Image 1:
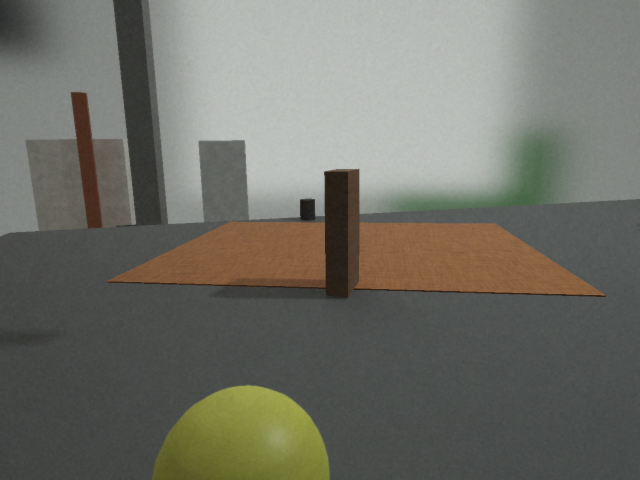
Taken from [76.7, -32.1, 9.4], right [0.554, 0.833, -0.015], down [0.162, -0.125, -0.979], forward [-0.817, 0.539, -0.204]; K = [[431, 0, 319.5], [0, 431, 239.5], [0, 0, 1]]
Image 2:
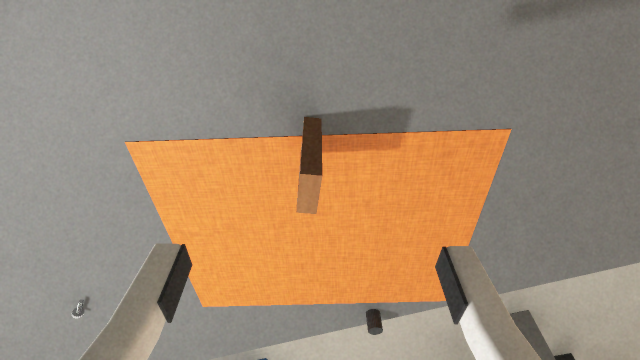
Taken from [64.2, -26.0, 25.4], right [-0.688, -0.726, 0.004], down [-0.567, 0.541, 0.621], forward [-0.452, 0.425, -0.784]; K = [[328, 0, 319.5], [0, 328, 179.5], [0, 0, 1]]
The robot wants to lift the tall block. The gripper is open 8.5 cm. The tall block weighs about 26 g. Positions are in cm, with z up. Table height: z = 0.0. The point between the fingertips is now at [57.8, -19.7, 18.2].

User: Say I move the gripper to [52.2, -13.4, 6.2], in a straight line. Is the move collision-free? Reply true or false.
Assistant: true

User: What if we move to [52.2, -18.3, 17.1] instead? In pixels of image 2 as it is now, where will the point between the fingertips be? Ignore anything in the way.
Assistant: [377, 307]

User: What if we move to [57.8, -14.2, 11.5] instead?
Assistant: [245, 205]

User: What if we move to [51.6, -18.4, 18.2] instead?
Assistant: [390, 333]

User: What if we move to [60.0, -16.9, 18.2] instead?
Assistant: [212, 262]
